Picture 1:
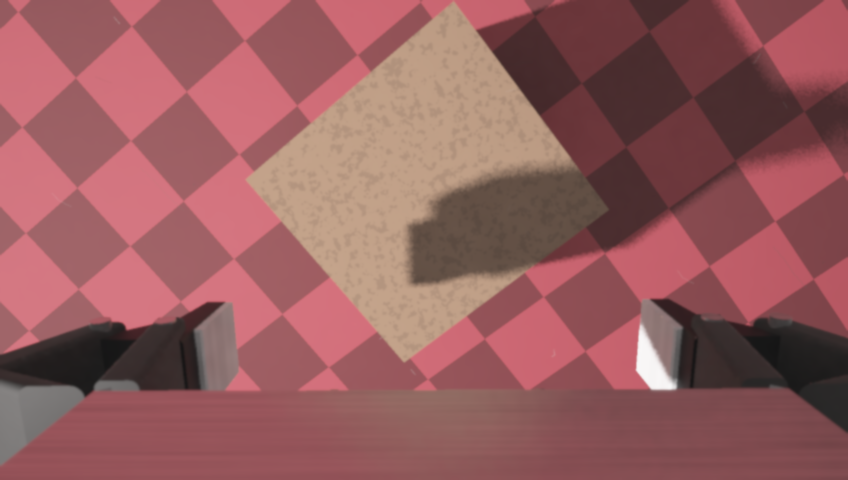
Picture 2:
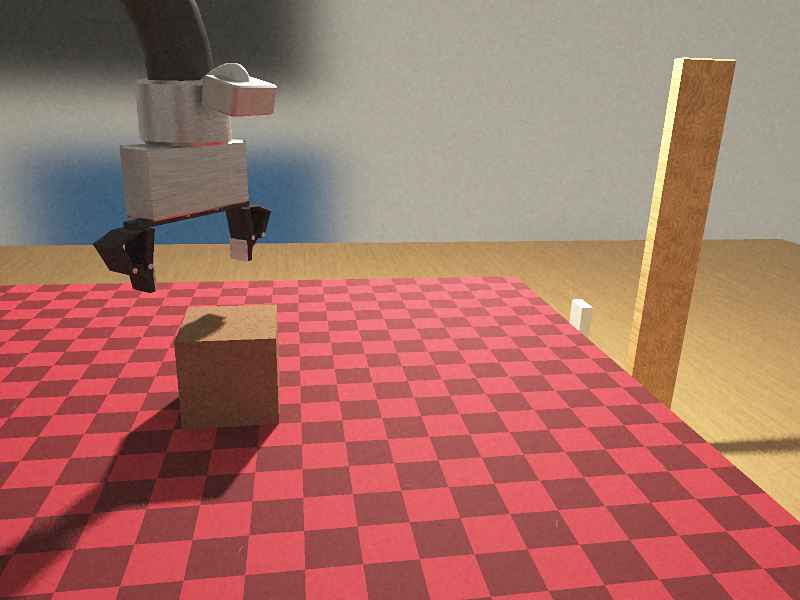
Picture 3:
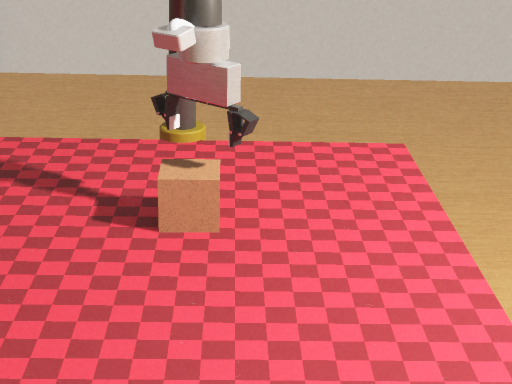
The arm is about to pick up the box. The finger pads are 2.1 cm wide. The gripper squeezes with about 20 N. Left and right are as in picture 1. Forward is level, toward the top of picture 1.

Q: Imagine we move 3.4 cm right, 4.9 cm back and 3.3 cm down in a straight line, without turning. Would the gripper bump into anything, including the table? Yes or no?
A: No
